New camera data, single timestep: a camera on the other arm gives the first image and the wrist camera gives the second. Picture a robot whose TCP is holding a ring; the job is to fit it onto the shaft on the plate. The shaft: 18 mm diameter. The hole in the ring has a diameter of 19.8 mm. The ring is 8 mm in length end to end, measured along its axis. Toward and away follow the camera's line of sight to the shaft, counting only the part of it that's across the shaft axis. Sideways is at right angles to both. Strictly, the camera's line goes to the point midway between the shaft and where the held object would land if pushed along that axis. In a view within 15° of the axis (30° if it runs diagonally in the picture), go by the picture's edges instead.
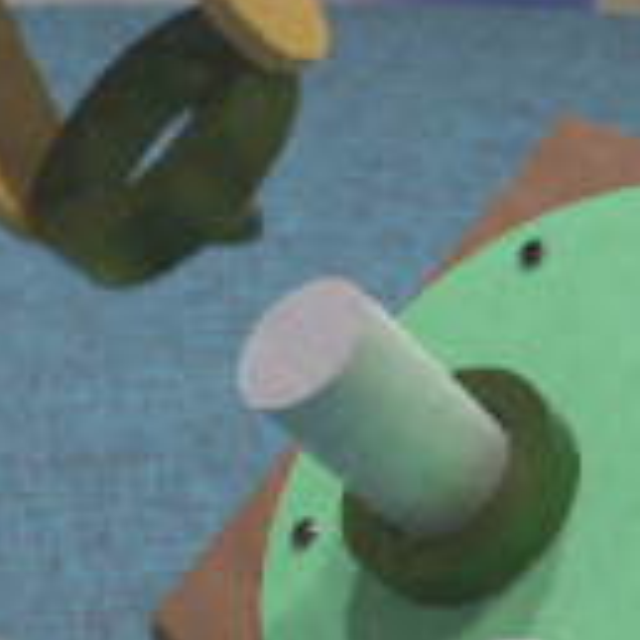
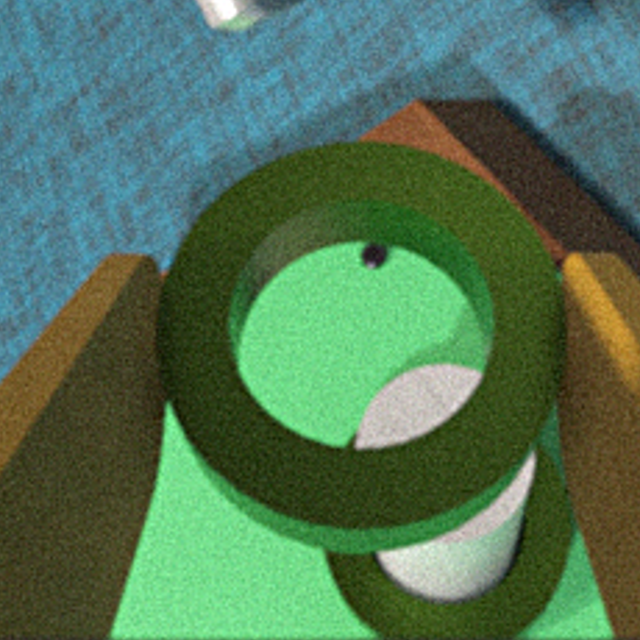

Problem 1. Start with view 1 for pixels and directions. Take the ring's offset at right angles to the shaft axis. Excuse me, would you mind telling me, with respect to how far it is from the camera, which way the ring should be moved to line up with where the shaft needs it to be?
Farther from the camera

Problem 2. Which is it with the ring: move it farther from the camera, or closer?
Move it farther from the camera, 3.4 mm.

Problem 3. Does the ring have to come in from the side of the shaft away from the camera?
No

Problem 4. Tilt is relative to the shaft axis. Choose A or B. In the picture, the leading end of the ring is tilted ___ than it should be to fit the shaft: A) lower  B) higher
B

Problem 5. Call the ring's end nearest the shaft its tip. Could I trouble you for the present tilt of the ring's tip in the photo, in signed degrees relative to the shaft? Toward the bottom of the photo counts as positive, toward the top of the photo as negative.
-3°

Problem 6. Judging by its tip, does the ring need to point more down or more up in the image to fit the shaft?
down

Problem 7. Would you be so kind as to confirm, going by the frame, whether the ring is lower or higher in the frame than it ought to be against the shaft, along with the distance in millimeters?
Higher, 5.7 mm

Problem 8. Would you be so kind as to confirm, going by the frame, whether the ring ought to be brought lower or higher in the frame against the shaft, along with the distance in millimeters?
Lower, 5.7 mm

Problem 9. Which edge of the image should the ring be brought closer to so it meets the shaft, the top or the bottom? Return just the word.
bottom
